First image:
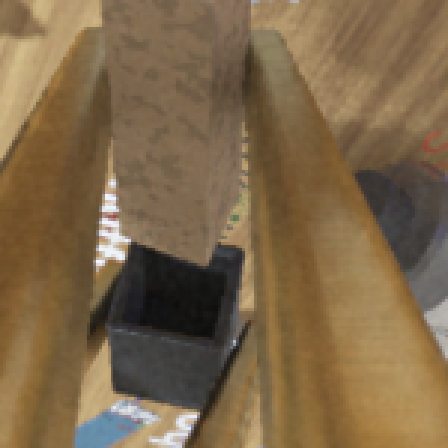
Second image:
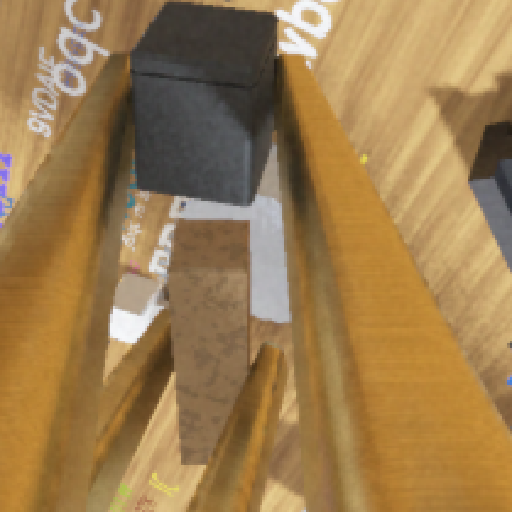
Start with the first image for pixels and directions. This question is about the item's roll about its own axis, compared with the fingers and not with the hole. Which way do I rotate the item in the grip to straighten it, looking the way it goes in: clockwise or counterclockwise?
counterclockwise
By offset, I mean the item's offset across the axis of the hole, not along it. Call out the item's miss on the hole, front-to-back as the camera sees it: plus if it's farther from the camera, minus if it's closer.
+2 mm
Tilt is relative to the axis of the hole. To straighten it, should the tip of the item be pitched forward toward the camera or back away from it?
The tip should be pitched back away from the camera.
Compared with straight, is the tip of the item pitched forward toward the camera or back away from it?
The tip is pitched forward toward the camera.
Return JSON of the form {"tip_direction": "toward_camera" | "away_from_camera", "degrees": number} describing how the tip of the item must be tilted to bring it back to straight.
{"tip_direction": "away_from_camera", "degrees": 2}
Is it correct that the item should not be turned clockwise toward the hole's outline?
Yes
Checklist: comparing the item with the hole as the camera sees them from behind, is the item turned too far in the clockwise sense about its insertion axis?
Yes
